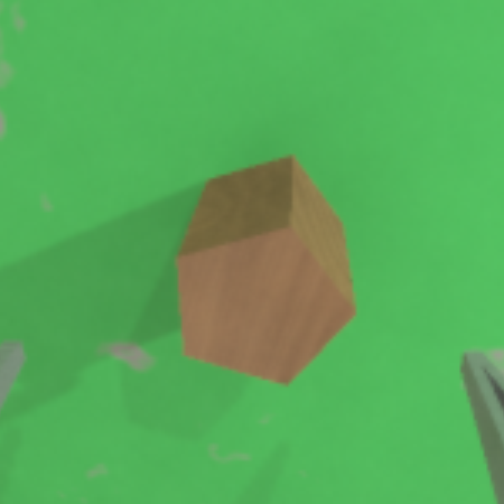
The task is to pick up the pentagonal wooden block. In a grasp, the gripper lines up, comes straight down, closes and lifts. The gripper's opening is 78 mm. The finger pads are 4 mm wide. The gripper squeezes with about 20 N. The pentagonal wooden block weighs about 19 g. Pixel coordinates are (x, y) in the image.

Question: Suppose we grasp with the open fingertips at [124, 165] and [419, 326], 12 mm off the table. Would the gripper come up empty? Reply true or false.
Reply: false
